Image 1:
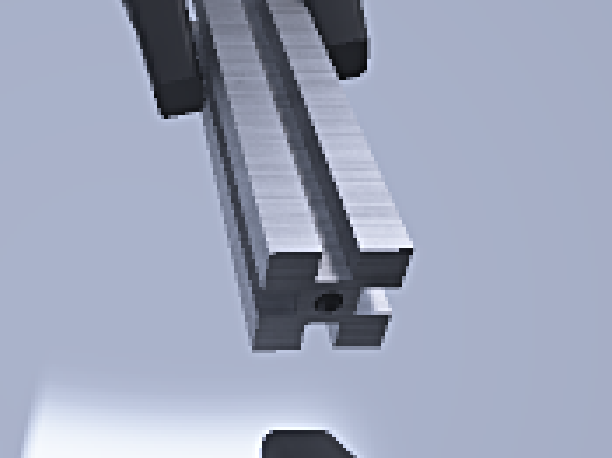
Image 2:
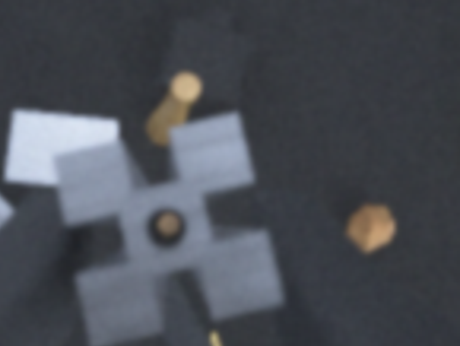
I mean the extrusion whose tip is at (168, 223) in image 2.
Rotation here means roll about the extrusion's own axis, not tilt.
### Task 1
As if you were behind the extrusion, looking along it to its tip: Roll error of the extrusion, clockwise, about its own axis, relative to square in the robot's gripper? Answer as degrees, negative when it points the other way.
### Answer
-13
